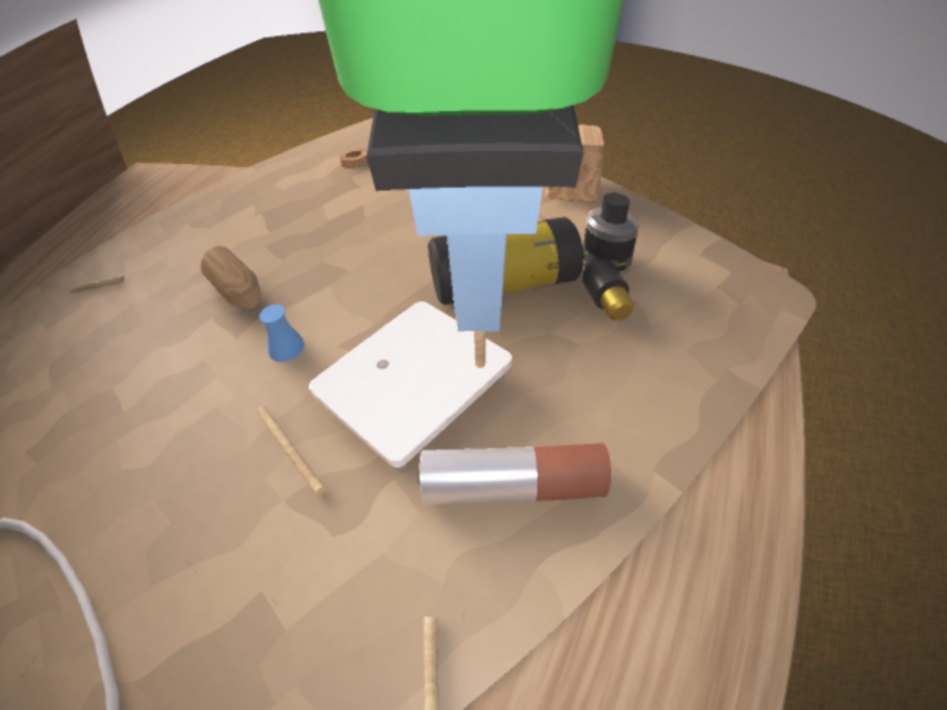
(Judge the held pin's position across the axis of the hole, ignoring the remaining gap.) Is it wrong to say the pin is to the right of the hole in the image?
No
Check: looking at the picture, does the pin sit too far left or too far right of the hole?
Too far right
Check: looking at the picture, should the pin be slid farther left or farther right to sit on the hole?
Farther left
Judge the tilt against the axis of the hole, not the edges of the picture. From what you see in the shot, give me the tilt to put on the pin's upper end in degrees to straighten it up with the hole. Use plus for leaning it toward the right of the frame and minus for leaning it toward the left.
3°
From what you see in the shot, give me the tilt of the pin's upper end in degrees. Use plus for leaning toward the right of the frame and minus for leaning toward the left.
-3°
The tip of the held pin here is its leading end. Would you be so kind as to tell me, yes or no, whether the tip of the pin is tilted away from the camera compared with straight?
Yes
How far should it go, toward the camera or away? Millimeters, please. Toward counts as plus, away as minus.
-13 mm
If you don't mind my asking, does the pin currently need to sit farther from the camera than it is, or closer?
farther
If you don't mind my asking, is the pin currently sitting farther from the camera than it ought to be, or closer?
closer
